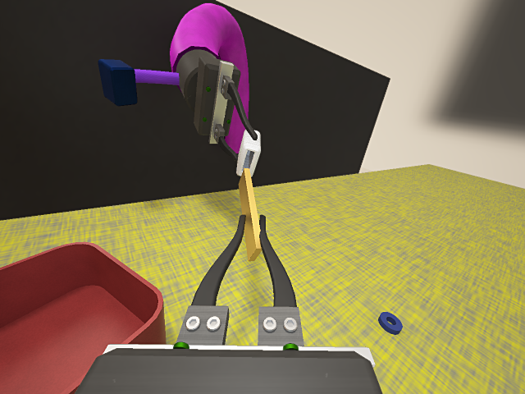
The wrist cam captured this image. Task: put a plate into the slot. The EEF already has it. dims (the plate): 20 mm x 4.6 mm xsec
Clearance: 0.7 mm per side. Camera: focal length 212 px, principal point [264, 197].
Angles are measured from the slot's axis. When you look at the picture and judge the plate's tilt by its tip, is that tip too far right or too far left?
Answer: The tip is too far left.

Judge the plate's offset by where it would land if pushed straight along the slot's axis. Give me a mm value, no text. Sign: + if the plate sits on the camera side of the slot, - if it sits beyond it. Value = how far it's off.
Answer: -9

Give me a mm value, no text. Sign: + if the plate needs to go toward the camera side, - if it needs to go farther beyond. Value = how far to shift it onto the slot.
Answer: 9

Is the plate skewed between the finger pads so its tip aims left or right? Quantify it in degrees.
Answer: 10° left

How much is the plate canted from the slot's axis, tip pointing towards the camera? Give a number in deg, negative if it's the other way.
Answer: 9

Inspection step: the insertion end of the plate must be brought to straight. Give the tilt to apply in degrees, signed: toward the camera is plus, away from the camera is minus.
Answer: -9°

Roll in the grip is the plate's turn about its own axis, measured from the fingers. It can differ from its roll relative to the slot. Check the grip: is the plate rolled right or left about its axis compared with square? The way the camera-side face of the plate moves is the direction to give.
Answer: right

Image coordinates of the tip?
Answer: [243, 176]

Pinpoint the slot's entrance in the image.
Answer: [247, 162]

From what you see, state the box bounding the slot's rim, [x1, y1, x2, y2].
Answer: [241, 150, 254, 172]

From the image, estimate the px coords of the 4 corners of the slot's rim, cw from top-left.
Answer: [247, 150], [254, 152], [248, 172], [241, 171]

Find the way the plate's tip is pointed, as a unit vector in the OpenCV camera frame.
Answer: [-0.17, -0.79, 0.59]

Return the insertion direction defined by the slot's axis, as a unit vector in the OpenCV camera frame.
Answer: [-0.03, -0.69, 0.72]

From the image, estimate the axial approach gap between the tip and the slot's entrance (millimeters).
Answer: 8

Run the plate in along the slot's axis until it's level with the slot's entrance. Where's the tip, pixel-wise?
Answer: [244, 171]
